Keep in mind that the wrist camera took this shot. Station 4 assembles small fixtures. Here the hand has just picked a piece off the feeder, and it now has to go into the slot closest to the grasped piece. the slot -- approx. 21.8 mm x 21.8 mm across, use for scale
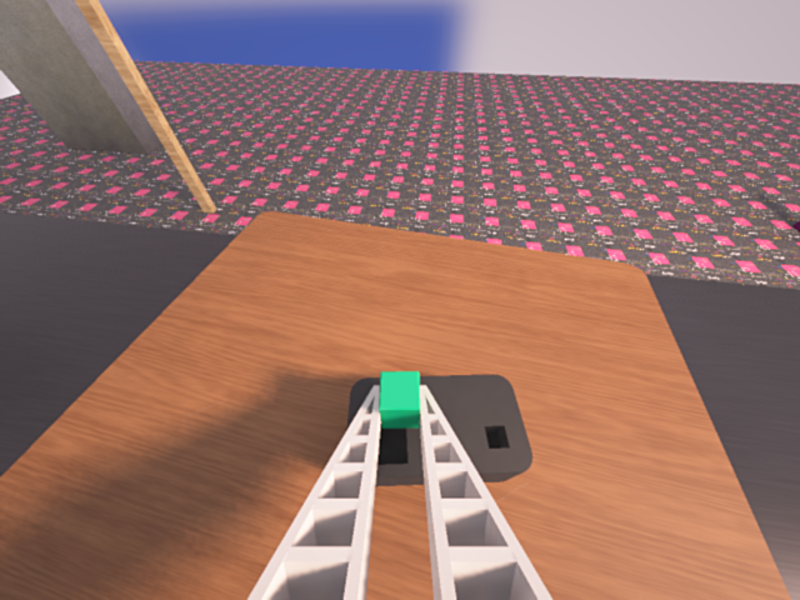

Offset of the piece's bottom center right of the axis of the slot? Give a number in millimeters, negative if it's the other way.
8.3
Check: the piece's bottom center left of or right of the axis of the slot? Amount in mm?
8.3 mm right
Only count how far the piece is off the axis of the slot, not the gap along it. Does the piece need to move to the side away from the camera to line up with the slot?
No
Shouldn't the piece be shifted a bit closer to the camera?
Yes
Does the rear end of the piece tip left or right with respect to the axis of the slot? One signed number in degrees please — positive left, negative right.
0
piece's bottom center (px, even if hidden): (400, 410)
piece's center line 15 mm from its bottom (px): (399, 398)
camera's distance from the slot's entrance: 16.3 cm
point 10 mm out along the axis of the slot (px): (385, 435)
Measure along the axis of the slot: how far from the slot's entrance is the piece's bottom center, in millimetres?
Can't tell exactly when looking along the axis: probably 0 to 18 mm. A side view would help.
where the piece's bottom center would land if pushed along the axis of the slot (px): (400, 412)
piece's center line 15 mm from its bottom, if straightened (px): (400, 400)
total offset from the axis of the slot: 16.1 mm
